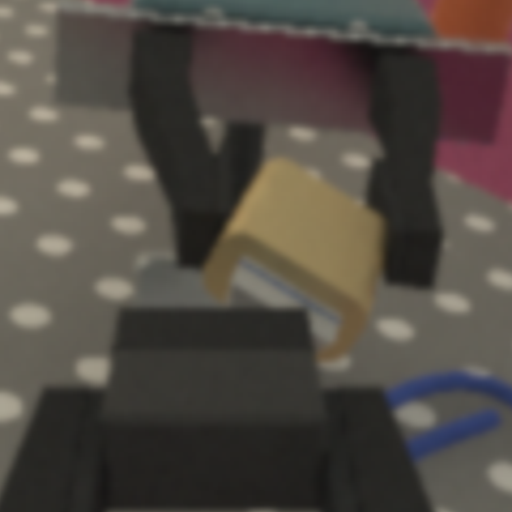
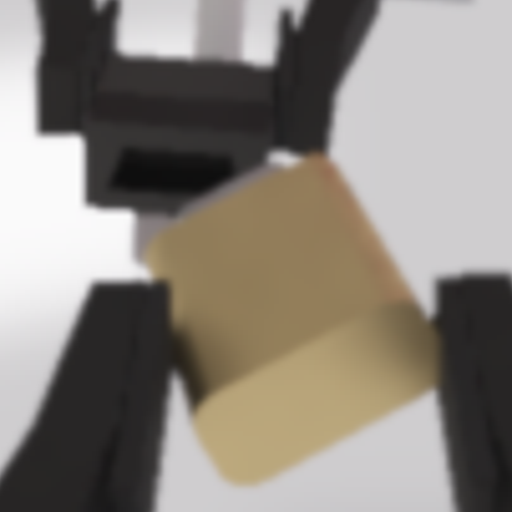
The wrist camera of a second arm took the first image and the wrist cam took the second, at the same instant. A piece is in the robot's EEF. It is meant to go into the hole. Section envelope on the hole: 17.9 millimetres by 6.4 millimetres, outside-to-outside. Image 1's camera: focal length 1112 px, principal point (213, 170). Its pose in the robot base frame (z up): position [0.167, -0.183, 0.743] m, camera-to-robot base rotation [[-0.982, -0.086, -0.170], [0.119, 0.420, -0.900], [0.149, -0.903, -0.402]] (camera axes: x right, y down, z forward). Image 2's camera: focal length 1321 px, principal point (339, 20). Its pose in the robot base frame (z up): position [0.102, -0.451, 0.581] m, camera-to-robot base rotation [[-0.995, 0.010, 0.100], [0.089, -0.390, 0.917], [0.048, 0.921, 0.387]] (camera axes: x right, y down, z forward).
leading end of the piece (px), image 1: (272, 326)
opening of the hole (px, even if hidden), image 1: (213, 351)
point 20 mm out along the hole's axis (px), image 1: (213, 278)
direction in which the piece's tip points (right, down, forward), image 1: [-0.25, 0.38, -0.89]
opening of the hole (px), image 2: (176, 173)
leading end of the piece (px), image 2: (238, 200)
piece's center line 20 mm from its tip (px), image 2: (279, 293)
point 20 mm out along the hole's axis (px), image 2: (162, 254)
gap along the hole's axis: 13 mm
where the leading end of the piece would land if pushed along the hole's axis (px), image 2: (242, 151)
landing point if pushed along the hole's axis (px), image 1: (277, 376)
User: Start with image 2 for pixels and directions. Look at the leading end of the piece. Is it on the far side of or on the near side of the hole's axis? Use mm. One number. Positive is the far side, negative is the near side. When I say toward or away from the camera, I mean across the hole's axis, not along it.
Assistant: -4
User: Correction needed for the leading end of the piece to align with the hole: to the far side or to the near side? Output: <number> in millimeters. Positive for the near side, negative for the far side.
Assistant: -4
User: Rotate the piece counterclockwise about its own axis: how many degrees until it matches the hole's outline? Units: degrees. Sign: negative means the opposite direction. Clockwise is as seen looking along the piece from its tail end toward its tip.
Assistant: -28.4
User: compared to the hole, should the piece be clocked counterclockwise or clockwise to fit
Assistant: clockwise
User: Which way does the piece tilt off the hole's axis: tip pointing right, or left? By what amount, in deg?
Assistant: 14.7° left
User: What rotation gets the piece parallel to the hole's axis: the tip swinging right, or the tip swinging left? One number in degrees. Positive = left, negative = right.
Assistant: -14.7
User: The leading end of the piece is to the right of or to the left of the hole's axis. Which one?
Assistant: right
